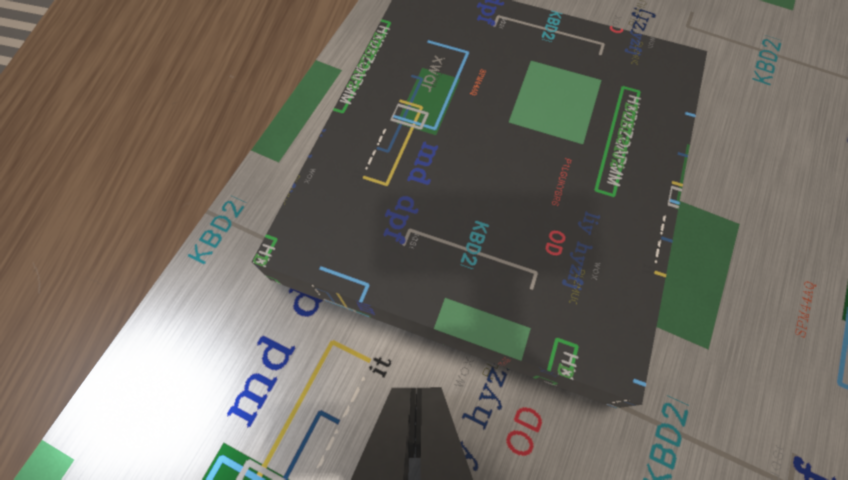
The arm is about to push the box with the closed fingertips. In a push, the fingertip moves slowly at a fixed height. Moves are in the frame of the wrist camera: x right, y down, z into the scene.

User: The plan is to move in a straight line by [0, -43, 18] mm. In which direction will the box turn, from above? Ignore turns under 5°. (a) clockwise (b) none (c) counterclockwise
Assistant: a

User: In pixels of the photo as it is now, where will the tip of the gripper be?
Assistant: [417, 260]

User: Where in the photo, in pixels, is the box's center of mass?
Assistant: [497, 161]

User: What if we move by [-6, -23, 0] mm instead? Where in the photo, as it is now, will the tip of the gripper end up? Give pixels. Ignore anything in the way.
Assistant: [399, 322]

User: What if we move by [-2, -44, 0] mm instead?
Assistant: [409, 261]

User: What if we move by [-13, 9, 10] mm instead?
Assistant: [379, 408]
